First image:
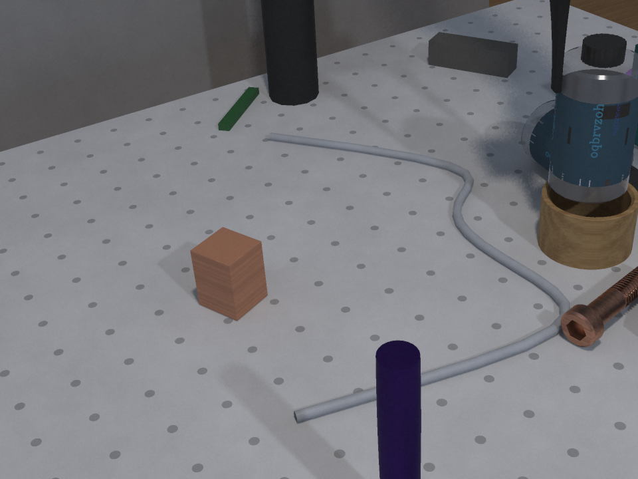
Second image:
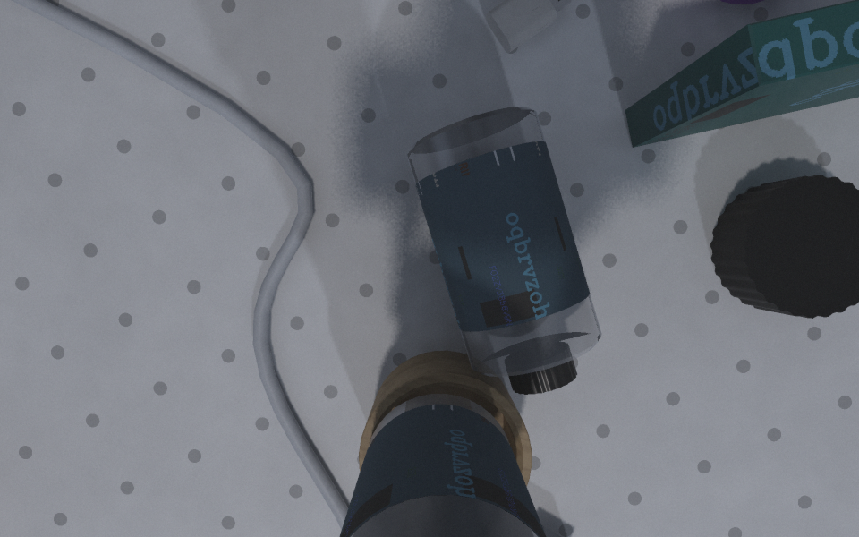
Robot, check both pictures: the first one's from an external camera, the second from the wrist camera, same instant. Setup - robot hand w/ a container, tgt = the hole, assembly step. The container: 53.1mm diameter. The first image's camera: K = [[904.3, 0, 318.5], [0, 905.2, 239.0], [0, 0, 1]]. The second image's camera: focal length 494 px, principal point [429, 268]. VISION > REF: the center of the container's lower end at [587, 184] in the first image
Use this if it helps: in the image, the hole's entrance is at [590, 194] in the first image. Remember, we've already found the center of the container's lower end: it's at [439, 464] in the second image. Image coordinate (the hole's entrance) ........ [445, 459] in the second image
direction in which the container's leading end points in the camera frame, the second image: [0.00, -0.05, 1.00]
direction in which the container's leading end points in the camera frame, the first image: [0.06, 0.83, 0.56]
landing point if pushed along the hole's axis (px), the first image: [586, 193]
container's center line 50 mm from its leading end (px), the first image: [595, 119]
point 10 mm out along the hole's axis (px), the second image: [446, 471]
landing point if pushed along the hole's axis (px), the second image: [438, 455]
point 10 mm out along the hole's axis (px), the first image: [591, 181]

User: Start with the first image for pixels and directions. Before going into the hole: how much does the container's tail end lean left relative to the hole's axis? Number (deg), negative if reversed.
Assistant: 0
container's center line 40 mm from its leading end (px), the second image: [441, 526]

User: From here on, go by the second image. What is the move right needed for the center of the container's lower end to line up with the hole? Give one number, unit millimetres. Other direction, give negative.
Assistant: +2.3

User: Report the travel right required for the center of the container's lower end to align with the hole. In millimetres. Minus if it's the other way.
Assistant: +2.3

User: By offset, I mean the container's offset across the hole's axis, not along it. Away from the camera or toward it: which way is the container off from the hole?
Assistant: toward
